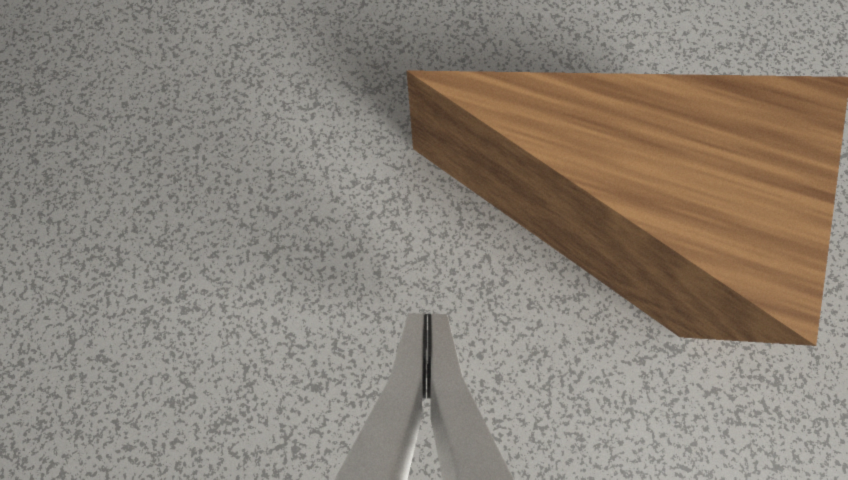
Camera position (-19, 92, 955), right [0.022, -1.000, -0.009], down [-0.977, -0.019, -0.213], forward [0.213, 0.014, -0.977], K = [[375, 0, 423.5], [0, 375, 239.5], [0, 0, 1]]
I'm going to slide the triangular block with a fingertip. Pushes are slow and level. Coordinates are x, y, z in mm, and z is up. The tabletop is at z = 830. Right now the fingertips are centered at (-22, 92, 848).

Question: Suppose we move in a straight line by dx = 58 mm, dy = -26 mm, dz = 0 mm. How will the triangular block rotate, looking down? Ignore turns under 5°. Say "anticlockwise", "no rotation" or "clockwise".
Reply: clockwise

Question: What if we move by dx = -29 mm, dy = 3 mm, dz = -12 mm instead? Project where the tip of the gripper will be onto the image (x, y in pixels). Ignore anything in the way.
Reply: (415, 431)

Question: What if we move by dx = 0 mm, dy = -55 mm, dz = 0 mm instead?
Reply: (626, 336)

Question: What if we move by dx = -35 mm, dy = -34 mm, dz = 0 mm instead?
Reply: (555, 475)

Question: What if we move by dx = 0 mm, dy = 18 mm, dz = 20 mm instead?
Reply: (349, 332)
